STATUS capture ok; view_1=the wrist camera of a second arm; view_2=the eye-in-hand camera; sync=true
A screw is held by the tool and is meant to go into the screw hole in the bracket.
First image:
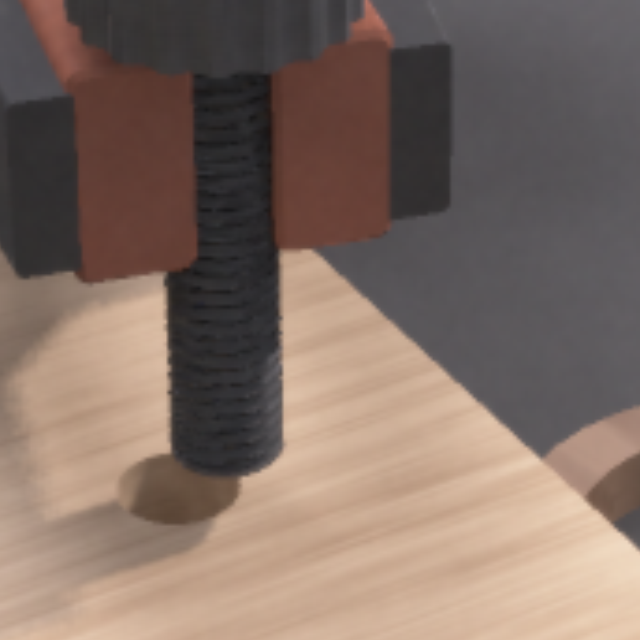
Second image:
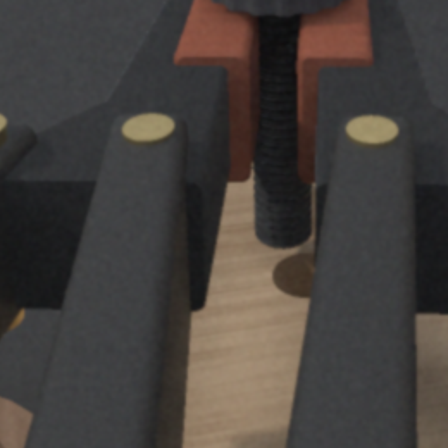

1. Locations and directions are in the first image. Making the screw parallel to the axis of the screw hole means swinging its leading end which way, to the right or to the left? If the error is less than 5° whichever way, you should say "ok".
ok
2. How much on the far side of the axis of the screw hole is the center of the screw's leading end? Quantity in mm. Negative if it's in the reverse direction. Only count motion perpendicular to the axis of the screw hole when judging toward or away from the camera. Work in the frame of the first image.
-1.9
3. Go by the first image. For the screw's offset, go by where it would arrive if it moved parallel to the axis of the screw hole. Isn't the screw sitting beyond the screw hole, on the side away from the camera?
No
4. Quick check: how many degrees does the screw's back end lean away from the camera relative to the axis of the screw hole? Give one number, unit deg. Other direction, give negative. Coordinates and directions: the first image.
0.0
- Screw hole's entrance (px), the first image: [178, 487]
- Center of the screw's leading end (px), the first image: [227, 448]
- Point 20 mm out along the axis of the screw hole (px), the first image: [170, 248]
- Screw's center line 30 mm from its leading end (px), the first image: [217, 74]
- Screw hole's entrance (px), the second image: [305, 274]
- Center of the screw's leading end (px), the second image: [283, 231]
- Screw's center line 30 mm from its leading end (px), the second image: [281, 23]
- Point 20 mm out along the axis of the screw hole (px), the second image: [304, 139]
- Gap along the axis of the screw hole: 4.6 mm
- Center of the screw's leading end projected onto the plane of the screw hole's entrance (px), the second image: [284, 261]
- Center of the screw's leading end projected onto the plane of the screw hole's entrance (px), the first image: [228, 501]
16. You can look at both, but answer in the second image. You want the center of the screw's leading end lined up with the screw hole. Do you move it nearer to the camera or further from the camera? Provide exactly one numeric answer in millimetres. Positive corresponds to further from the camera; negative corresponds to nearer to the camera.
-2.8
